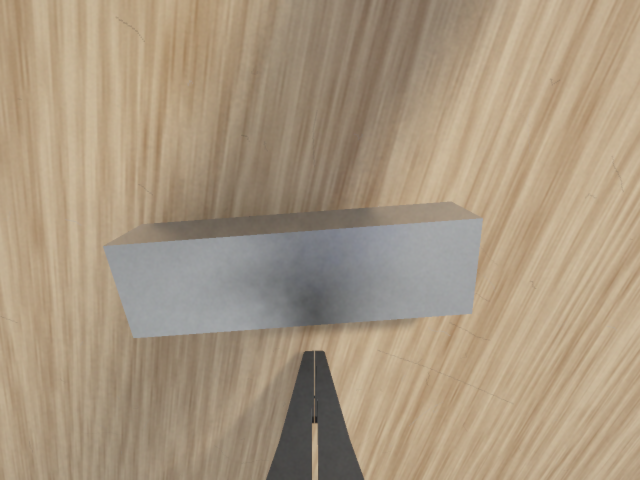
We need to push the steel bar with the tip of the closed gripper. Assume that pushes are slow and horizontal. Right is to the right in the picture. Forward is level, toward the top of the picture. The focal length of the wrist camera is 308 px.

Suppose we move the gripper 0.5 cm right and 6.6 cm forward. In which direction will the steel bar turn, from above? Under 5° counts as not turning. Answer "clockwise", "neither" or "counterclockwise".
counterclockwise
